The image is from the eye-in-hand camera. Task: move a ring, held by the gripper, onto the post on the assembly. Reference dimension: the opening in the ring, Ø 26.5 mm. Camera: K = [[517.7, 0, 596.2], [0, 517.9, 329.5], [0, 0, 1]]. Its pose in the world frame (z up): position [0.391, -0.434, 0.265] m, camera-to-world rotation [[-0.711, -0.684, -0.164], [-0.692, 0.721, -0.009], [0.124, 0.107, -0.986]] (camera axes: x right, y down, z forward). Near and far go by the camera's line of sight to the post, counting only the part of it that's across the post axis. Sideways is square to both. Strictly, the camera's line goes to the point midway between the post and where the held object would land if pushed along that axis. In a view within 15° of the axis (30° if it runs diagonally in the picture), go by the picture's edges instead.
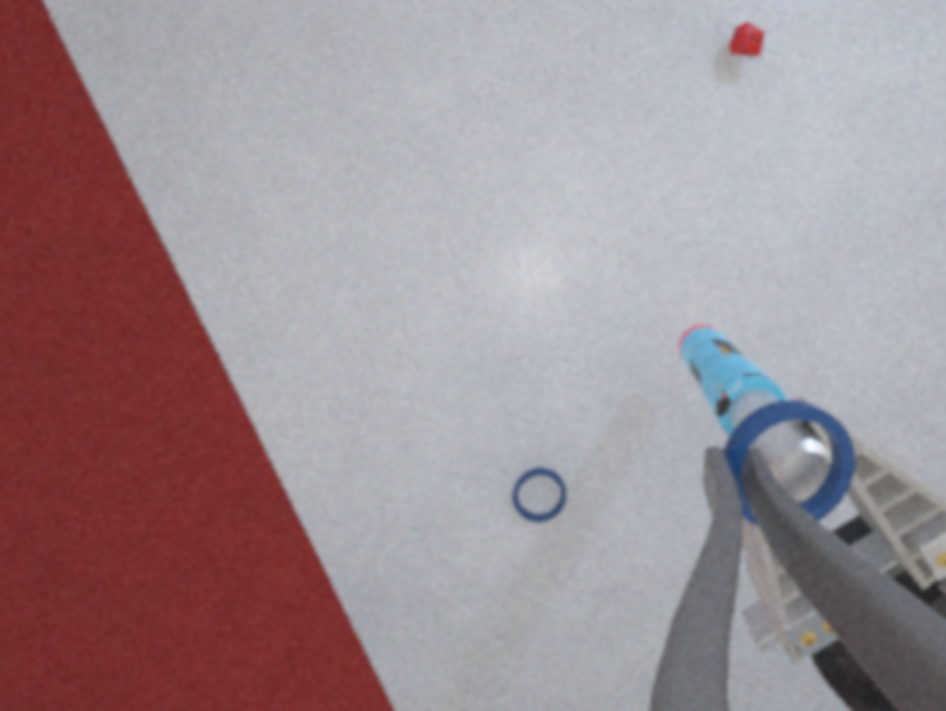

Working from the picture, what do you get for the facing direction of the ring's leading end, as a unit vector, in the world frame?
[0.06, -0.06, -1.00]
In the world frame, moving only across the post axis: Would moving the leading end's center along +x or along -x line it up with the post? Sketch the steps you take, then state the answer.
Move right ≈ 2.4 mm, along [-0.12, -0.98, 0.16]
Move farther from the camera ≈ 10.4 mm, along [-0.99, 0.12, 0.02]
x: 2.4 × -0.12 + 10.4 × -0.99 = -10.6 mm
Final answer: -x
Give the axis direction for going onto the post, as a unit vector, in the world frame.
[-0.04, -0.16, -0.99]
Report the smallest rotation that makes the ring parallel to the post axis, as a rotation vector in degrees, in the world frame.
[-6, 6, -1]
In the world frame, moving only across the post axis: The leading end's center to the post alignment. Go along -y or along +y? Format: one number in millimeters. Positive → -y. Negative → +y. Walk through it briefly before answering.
Move right ≈ 2.4 mm, along [-0.12, -0.98, 0.16]
Move farther from the camera ≈ 10.4 mm, along [-0.99, 0.12, 0.02]
y: 2.4 × -0.98 + 10.4 × 0.12 = -1.1 mm
Final answer: 1.1
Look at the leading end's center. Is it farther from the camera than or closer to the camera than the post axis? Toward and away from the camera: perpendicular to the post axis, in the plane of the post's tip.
closer
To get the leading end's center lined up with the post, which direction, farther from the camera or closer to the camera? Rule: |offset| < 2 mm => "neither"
farther
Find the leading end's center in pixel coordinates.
(782, 461)
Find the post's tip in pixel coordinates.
(805, 475)
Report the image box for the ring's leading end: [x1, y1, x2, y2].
[719, 399, 843, 520]
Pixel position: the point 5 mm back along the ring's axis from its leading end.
(792, 470)
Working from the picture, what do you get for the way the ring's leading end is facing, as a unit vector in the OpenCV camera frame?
[-0.13, -0.20, 0.97]
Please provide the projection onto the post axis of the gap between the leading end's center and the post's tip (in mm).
5.5 mm
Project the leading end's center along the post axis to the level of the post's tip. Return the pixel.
(775, 452)
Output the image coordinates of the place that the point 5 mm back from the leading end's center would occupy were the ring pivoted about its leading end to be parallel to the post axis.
(789, 470)
